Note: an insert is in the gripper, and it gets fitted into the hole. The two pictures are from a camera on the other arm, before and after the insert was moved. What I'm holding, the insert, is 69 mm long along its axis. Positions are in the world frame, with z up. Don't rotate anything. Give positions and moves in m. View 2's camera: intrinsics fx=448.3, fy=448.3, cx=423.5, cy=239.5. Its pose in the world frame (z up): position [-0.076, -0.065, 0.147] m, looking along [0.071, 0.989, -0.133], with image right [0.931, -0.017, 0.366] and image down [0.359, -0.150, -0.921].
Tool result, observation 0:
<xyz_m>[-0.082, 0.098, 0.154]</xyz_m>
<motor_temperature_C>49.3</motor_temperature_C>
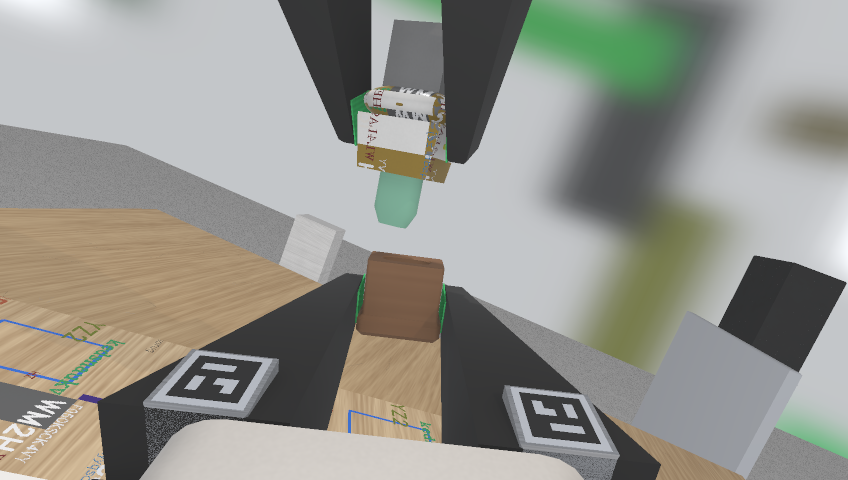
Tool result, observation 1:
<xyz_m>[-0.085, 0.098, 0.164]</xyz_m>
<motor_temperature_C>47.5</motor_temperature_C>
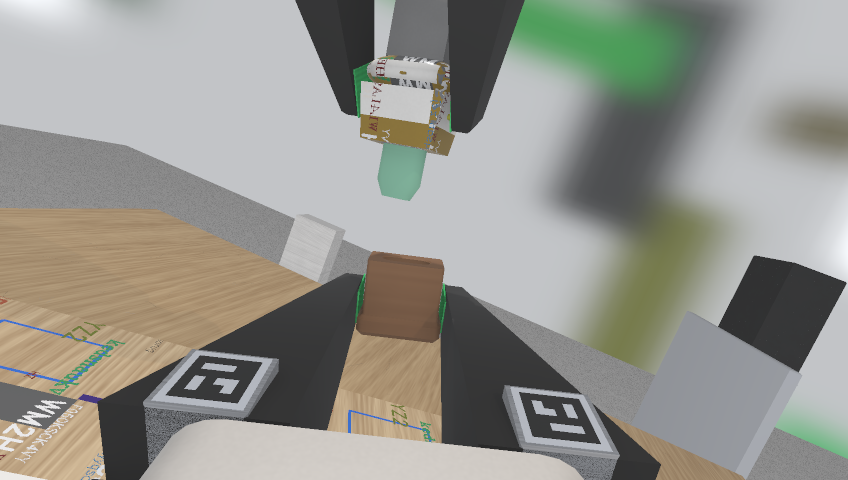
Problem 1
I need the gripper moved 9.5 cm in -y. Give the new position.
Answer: [-0.085, 0.003, 0.164]
